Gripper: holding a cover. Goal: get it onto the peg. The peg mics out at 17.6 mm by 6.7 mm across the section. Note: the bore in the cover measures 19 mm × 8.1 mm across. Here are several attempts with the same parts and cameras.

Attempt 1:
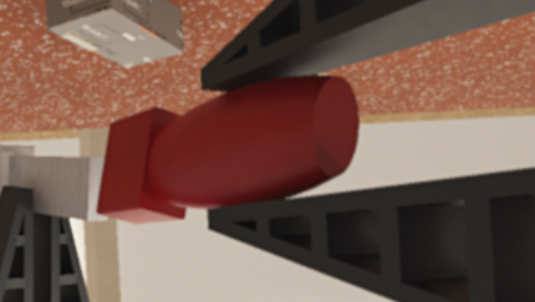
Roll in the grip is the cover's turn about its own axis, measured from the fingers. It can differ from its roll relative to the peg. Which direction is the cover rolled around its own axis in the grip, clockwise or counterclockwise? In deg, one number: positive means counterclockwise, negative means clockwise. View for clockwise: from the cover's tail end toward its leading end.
-14

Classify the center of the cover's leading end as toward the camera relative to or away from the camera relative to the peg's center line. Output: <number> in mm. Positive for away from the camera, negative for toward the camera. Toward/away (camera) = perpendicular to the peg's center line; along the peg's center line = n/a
-1.4

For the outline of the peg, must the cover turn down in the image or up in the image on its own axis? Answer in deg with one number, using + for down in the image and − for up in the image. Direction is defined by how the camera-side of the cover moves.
14

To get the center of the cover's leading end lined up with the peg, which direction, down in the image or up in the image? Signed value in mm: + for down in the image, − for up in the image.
4.6
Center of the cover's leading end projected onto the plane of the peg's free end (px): (95, 172)

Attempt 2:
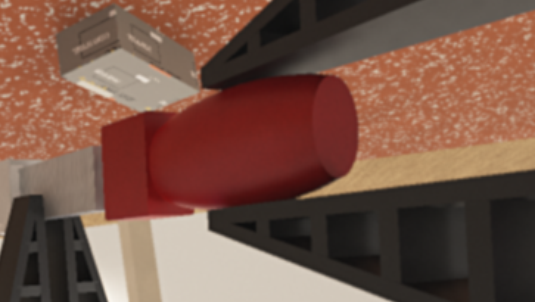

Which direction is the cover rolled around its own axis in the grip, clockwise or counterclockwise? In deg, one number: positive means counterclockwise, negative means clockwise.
0

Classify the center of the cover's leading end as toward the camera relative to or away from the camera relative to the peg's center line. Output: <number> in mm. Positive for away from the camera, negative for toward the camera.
0.0

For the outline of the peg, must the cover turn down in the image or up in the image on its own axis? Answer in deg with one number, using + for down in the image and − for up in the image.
0

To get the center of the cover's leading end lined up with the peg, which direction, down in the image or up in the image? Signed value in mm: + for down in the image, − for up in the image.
0.0
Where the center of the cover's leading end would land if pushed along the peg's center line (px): (104, 178)
